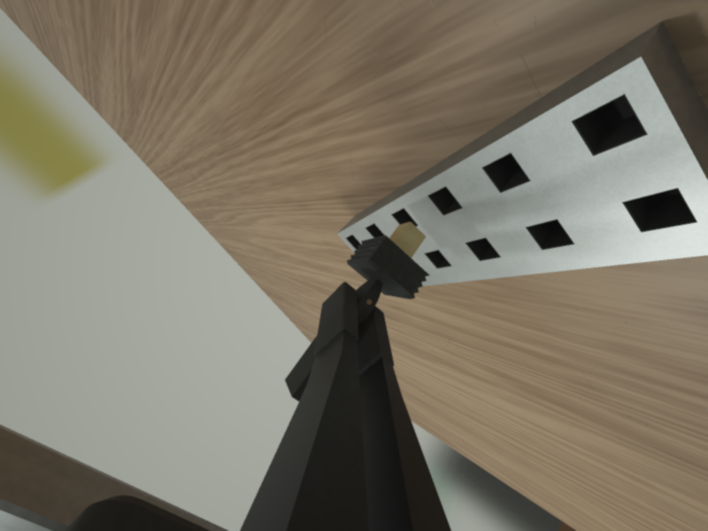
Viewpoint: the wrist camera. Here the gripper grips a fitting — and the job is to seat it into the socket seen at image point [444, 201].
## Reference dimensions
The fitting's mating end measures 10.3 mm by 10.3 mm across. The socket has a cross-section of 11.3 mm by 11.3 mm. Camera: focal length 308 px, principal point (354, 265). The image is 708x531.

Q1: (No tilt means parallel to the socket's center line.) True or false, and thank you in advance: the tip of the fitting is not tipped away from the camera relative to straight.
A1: True

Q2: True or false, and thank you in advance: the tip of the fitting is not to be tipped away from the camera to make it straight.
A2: False

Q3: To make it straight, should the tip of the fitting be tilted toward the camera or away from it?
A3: The tip should be tilted 10° away from the camera.

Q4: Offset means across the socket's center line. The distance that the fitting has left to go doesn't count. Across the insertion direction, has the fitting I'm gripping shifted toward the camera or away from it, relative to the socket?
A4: It has shifted away from the camera.

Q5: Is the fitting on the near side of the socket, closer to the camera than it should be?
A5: No

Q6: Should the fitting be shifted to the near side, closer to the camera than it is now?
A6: Yes

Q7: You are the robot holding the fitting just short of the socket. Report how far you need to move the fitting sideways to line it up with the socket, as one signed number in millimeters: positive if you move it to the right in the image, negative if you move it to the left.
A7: +2.9 mm

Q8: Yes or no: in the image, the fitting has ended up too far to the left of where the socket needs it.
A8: Yes

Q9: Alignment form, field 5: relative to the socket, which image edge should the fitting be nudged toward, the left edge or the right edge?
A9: Right edge
